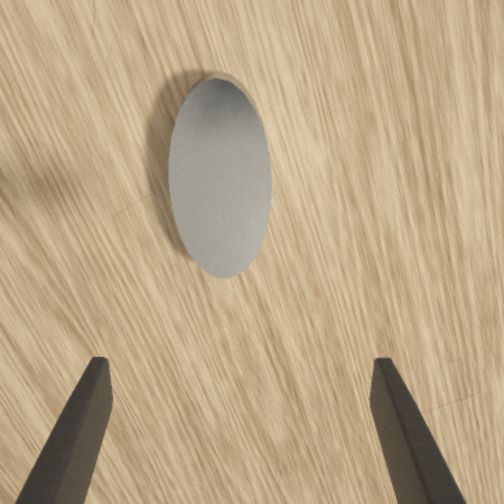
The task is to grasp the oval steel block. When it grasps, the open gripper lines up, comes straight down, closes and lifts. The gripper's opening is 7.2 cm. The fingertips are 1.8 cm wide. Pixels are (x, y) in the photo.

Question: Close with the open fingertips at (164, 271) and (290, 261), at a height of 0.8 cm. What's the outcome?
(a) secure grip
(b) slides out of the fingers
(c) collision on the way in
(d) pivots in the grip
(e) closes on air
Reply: b
